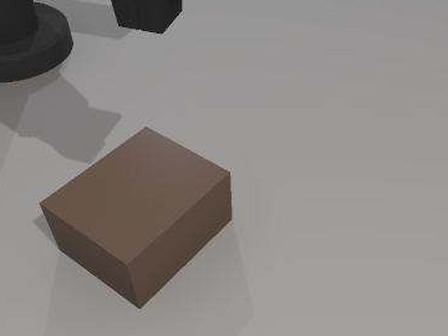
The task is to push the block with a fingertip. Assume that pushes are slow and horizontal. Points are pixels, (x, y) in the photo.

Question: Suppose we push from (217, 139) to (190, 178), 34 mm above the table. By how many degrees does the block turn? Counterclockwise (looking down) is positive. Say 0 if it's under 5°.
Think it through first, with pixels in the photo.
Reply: In the photo, it goes mostly down.
The center of mass is at (143, 211). Projected to the push's height, it's at (139, 193).
The push's line passes right of the center of mass.
Pushing down, right of the center of mass, turns it clockwise.
Answer: -12
